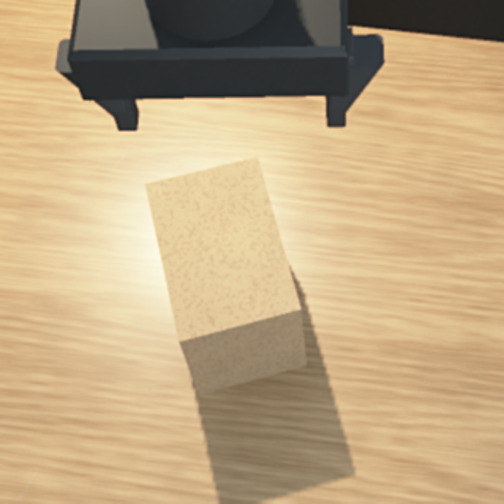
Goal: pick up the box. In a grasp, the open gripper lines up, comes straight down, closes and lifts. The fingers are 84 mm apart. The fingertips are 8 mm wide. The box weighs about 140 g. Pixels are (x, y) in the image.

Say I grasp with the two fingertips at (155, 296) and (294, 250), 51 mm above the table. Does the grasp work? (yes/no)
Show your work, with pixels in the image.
Way in: clear.
The fingers overlap it by 34 mm from their tips.
Width at the pads: 66 mm
Once gripped, the pads press on it about 5° from head-on.
Weight: about 140 g
Center of mass: (227, 276), 2 mm horizontally from the middle of where it's gripped
The pads can hold that.
Answer: yes
